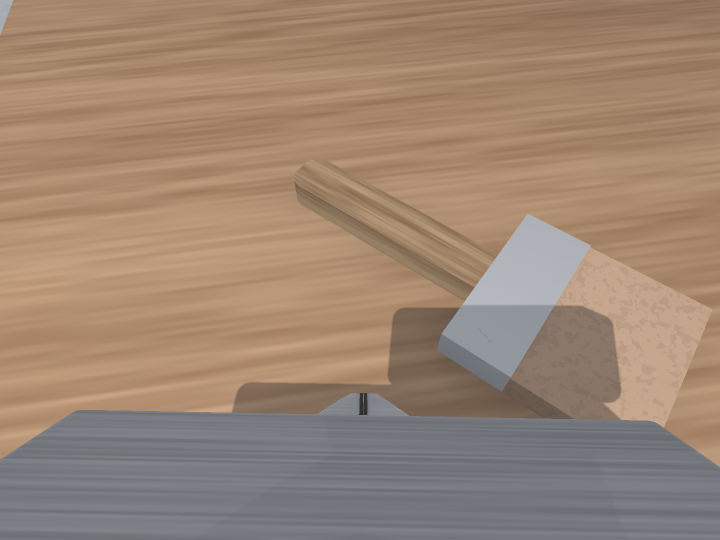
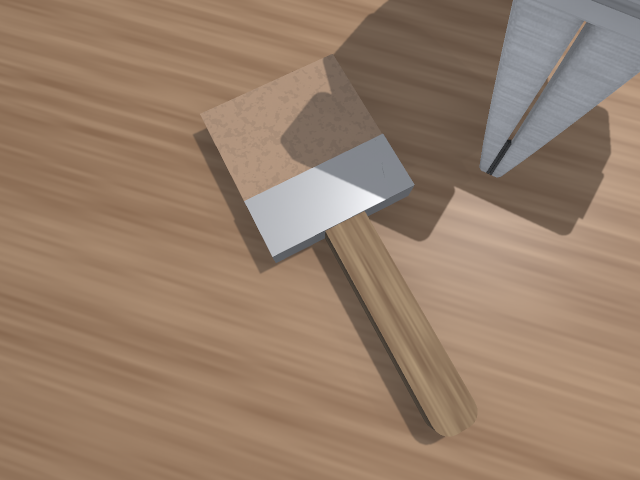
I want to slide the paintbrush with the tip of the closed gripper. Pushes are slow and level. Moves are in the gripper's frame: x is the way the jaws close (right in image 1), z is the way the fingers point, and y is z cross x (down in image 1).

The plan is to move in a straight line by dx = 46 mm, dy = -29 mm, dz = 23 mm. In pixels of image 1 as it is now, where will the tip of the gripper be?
(491, 301)

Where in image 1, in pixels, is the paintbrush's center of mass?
(508, 292)

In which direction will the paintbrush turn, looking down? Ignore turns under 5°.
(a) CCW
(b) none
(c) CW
b
